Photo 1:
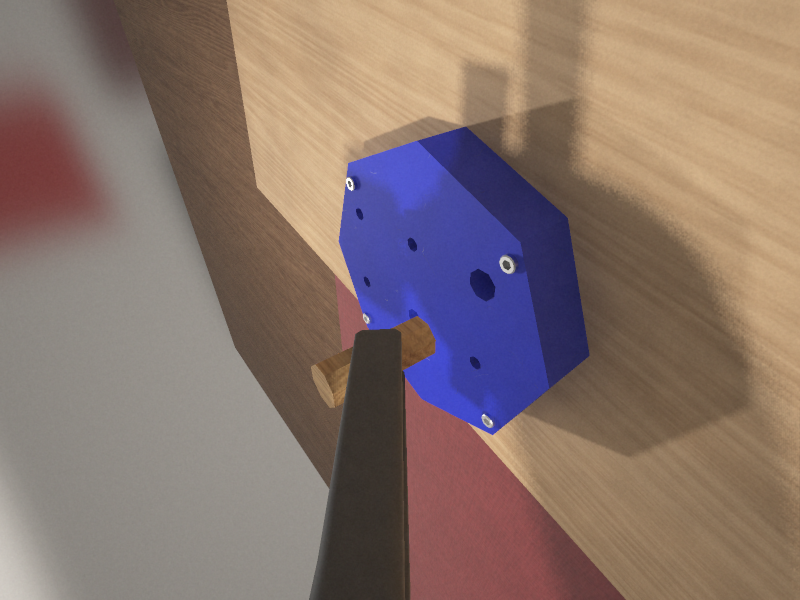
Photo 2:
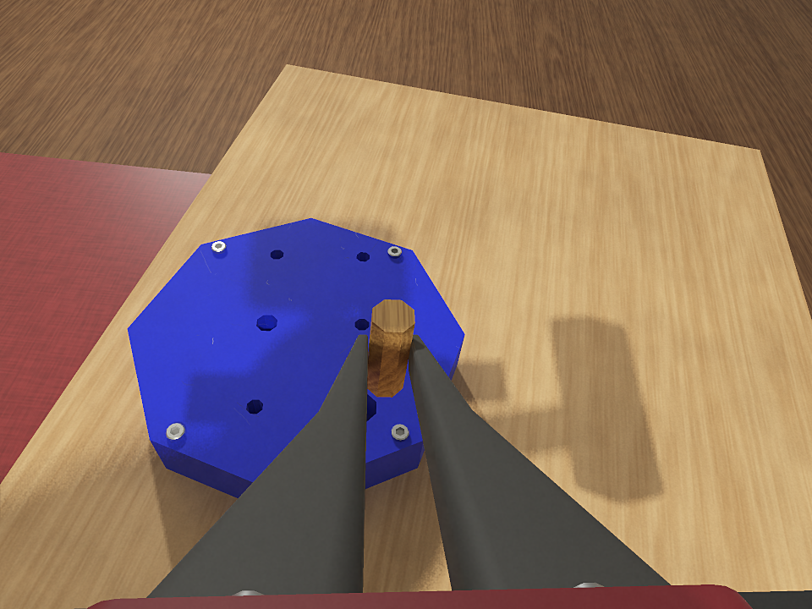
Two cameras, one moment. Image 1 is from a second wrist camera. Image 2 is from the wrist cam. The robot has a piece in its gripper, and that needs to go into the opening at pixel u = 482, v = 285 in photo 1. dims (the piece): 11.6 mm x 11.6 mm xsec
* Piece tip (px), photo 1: (422, 335)
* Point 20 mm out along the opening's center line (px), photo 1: (440, 308)
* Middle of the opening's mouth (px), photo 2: (360, 407)
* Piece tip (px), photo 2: (384, 381)
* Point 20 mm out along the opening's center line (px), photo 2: (361, 379)
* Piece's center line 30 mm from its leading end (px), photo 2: (393, 320)
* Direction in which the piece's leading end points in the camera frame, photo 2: [-0.11, 0.66, 0.75]
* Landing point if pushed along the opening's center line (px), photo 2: (379, 437)
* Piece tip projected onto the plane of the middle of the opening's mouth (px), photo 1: (511, 284)
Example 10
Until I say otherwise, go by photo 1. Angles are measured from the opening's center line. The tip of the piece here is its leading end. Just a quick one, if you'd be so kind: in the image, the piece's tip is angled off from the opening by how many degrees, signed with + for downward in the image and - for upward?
+2.7°
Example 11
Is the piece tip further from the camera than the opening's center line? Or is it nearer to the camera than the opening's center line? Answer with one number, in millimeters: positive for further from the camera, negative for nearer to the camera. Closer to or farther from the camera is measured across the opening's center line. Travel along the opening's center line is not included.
-13.5
